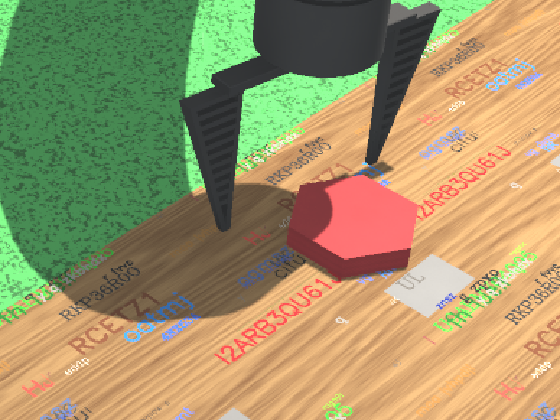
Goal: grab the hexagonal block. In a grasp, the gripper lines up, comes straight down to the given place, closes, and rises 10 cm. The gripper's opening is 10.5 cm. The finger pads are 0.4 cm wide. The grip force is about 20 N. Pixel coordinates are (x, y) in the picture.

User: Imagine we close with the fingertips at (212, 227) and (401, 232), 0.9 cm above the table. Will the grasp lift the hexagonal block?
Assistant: No.
